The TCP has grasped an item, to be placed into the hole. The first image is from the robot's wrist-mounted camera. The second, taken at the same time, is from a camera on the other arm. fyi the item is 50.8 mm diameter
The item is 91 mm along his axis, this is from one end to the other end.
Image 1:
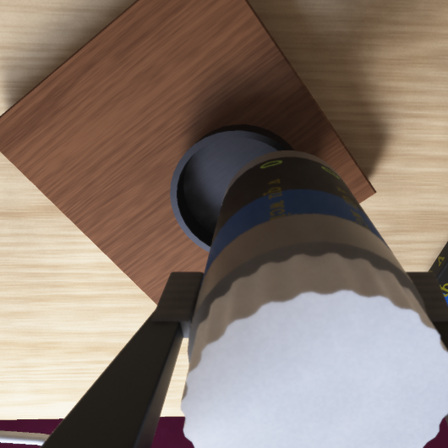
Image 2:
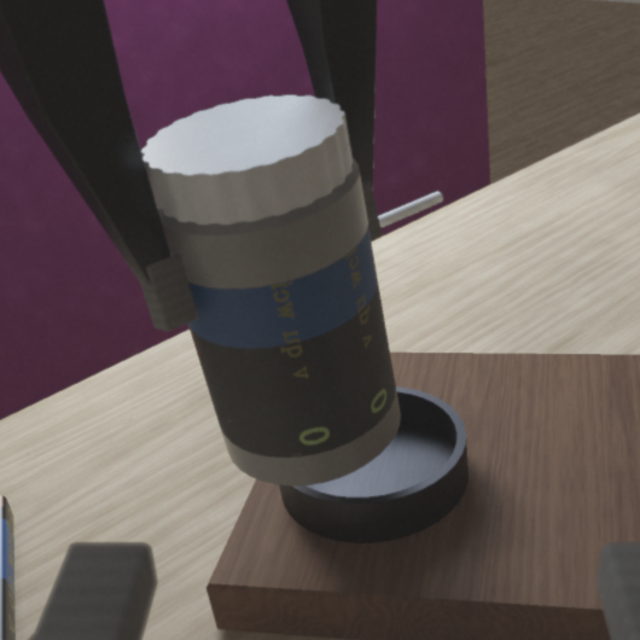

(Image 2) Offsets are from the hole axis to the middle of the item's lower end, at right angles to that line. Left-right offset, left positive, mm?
15.8 mm

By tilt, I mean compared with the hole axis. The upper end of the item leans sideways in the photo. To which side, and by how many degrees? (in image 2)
Left, 3°

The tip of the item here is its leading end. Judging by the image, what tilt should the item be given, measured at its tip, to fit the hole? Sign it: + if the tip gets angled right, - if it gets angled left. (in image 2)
-3°

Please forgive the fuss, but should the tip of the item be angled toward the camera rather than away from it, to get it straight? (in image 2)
Yes

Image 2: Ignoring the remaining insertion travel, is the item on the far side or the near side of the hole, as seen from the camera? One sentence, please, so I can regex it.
It is on the near side.

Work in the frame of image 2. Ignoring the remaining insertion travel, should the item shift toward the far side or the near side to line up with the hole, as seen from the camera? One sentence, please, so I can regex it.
It should shift toward the far side.
